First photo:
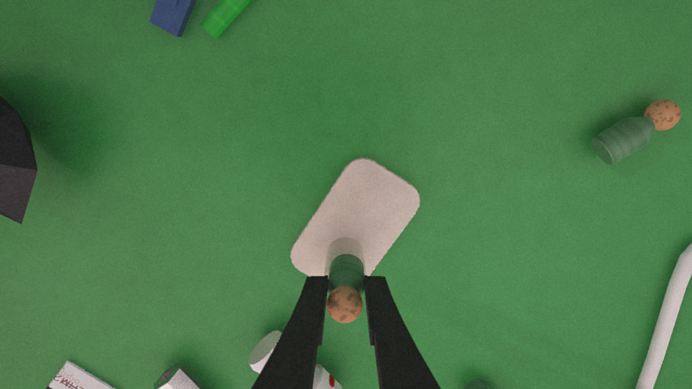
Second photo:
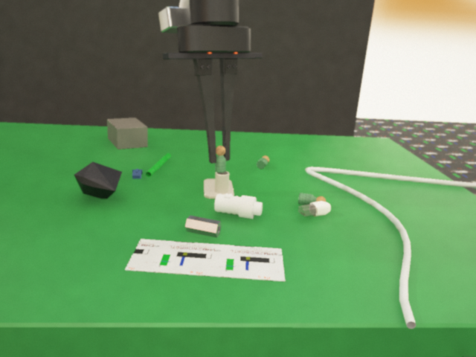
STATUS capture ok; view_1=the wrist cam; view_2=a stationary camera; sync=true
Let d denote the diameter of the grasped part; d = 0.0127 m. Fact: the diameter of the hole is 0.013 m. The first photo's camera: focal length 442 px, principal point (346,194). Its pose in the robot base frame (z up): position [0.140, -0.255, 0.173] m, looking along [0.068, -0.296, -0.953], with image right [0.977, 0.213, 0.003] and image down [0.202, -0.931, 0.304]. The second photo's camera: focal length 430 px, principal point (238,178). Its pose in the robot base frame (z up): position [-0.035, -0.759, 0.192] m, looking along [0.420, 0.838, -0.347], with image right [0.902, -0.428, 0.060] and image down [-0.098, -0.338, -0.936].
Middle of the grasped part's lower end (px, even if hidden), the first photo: (346,269)
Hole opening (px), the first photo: (345,281)
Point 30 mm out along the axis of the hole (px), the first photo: (345,328)
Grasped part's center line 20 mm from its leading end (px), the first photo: (345,296)
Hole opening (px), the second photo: (222,172)
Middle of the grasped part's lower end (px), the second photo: (220,171)
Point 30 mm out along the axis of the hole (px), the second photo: (223,147)
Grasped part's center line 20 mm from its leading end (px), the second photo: (220,154)
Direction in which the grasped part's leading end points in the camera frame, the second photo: [-0.02, 0.93, 0.36]
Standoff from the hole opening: 0.4 mm
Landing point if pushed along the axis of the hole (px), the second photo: (220,171)
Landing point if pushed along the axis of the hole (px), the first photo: (346,268)
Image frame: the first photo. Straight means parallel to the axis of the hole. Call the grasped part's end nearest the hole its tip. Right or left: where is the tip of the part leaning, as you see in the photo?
right
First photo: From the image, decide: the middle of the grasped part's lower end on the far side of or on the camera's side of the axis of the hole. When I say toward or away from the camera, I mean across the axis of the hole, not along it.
Camera's side
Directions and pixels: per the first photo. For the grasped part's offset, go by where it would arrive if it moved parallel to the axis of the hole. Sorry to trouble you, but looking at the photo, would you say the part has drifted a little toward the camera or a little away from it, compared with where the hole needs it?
toward
